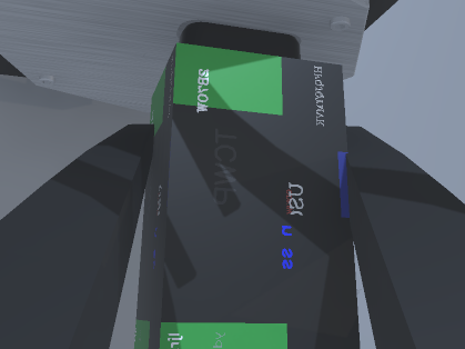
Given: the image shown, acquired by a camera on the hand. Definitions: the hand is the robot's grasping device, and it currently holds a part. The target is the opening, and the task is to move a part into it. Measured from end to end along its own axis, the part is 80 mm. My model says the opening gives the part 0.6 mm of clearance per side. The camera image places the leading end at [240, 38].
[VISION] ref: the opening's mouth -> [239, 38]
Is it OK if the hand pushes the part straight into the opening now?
Yes. It's lined up and straight, so slide it straight in.
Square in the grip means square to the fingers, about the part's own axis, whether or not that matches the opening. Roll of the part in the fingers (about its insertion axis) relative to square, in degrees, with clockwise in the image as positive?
17°
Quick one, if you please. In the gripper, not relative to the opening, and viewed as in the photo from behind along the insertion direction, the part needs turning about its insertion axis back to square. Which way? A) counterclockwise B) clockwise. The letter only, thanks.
A
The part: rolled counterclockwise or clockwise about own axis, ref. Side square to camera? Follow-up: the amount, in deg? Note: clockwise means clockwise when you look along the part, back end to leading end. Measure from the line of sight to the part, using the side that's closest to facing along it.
17 deg clockwise
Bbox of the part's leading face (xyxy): [179, 19, 302, 54]
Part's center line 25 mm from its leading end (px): [239, 136]
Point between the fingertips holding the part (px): [244, 133]
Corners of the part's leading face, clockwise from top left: [188, 19], [302, 36], [285, 54], [179, 40]
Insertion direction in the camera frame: [0.01, -0.93, 0.37]
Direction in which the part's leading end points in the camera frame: [0.01, -0.93, 0.37]
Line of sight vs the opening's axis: 64 deg
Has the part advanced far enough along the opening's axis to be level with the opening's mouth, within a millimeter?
Yes
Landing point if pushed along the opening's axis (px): [240, 37]
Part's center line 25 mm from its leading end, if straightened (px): [239, 136]
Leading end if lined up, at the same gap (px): [239, 39]
